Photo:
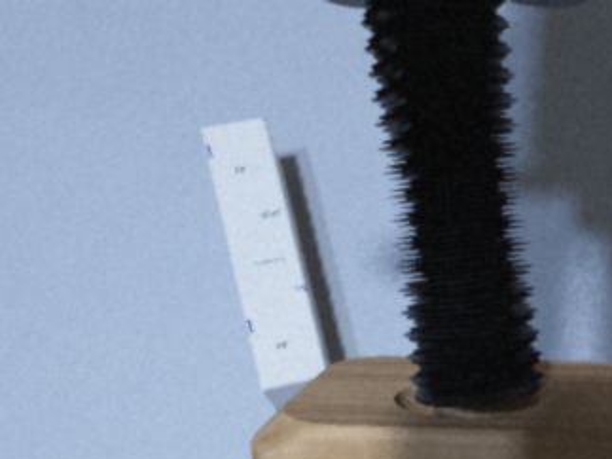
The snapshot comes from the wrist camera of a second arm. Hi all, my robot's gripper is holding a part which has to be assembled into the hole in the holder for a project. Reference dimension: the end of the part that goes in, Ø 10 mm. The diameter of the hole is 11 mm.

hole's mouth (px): (467, 397)
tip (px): (479, 393)
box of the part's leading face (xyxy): [414, 380, 543, 408]
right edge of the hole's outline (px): (539, 398)
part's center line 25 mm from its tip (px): (436, 27)

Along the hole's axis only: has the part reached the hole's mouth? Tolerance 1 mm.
yes
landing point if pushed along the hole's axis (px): (479, 403)
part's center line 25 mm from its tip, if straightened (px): (479, 22)

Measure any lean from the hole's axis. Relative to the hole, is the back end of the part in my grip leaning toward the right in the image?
No

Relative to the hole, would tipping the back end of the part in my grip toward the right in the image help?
Yes

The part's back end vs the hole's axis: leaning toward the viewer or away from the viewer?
away

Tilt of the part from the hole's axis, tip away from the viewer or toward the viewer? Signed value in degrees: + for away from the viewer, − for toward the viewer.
-3.8

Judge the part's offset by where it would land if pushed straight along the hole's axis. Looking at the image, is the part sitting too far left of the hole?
No

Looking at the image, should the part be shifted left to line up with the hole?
Yes
